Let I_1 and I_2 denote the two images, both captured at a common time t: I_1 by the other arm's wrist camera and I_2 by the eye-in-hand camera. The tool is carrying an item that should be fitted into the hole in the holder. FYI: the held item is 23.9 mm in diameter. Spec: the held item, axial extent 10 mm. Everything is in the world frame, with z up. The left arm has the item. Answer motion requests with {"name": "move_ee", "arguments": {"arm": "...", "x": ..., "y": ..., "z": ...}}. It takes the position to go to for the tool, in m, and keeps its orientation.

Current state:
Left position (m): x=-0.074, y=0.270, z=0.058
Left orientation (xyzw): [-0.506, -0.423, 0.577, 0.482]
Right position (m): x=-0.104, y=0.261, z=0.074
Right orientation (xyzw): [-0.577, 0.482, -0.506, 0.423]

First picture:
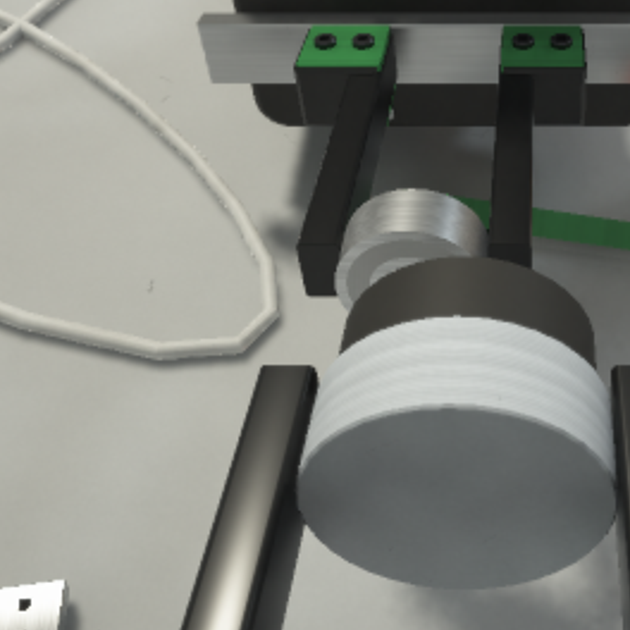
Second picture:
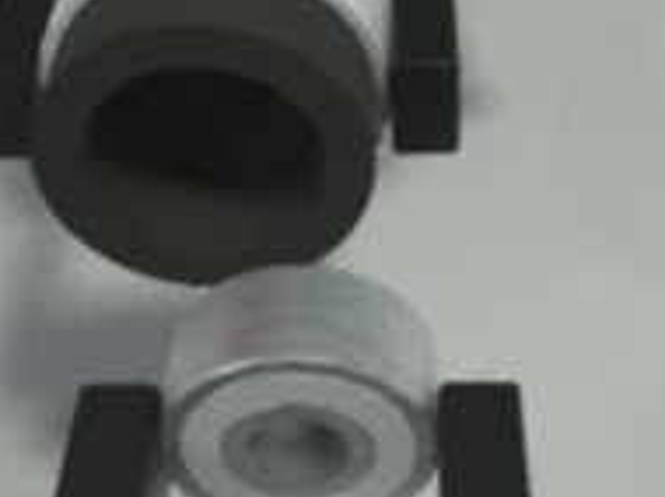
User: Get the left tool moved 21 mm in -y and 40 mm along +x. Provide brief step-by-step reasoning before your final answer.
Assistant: Now at x=-0.074, y=0.270, z=0.058
Move by x=0.040, y=-0.021, z=0.000
x: -0.074 + 0.040 = -0.034
y: 0.270 - 0.021 = 0.249
z: 0.058 + 0.000 = 0.058
So: {"name": "move_ee", "arguments": {"arm": "left", "x": -0.034, "y": 0.249, "z": 0.058}}
